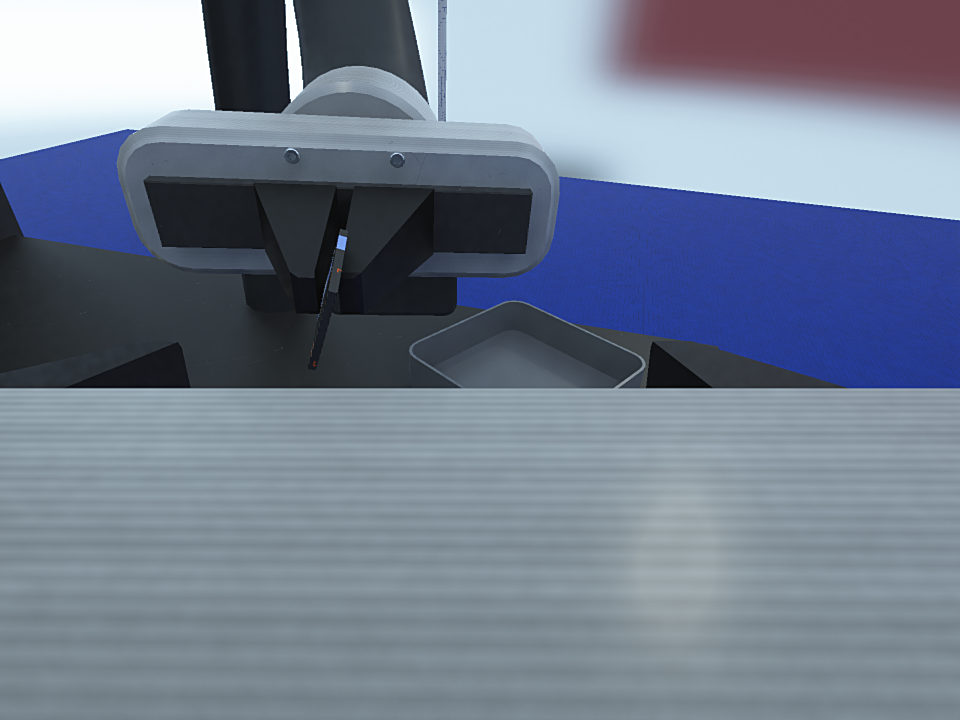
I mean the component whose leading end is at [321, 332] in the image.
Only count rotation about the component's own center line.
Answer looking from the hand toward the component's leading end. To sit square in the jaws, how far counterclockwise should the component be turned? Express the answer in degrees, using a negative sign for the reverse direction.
-18
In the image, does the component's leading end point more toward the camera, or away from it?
Toward
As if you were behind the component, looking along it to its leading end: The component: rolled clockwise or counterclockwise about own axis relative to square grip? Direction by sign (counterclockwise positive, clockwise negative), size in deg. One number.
18
